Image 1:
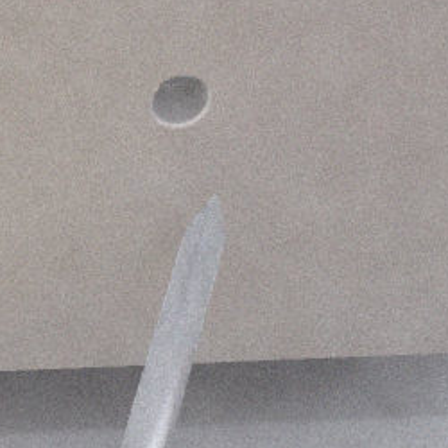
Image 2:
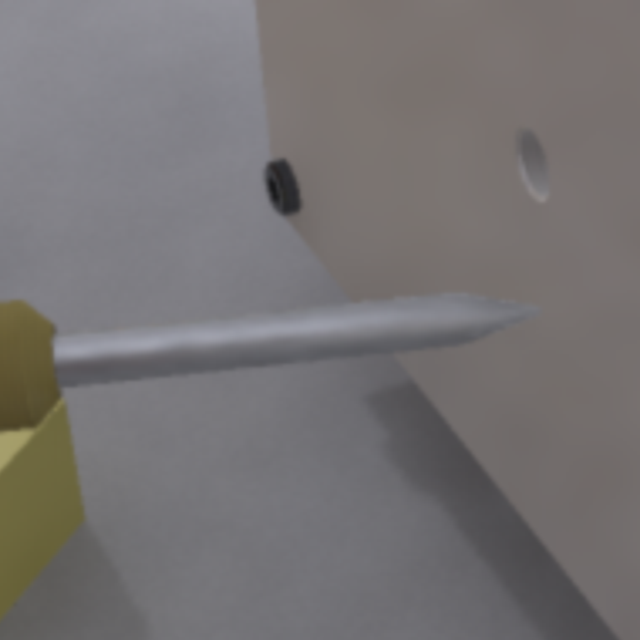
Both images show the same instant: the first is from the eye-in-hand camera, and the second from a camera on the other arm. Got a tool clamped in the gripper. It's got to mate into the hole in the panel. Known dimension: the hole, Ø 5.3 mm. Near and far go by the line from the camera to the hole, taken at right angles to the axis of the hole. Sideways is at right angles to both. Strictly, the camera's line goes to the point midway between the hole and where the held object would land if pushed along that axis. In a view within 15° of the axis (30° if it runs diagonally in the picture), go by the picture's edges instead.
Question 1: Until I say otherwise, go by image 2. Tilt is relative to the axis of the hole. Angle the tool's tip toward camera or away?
away

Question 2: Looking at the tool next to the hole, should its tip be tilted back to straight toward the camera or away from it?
Its tip should be tilted back away from the camera.

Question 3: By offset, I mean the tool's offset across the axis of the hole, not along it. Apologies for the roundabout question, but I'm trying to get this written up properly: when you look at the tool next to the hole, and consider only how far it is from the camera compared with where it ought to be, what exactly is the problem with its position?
It's too far from the camera

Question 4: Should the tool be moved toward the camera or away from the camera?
toward the camera

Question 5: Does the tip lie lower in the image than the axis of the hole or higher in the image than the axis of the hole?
lower

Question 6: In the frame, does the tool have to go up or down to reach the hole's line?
It has to go up in the frame.

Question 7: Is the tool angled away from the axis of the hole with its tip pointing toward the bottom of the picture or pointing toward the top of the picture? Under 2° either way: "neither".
down

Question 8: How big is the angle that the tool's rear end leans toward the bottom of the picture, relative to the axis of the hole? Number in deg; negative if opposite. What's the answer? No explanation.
-10

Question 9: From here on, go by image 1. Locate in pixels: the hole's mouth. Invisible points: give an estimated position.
(180, 102)

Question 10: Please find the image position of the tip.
(216, 197)

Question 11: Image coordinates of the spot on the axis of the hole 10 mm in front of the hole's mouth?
(194, 169)

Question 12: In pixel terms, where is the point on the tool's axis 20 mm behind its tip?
(176, 336)

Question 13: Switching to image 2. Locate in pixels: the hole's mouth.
(532, 163)

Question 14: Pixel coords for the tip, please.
(540, 310)

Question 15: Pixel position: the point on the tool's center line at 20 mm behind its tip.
(277, 338)

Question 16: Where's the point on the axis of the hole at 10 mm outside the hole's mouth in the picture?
(411, 196)

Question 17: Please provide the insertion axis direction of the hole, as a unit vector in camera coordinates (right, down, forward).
[0.88, -0.27, 0.40]

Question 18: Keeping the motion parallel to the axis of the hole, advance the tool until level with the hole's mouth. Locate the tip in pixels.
(562, 304)

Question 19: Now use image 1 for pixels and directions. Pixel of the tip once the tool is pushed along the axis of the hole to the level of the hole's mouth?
(213, 184)

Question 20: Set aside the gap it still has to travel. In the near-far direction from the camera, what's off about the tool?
It's too far from the camera.

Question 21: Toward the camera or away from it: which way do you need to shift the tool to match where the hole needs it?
Toward
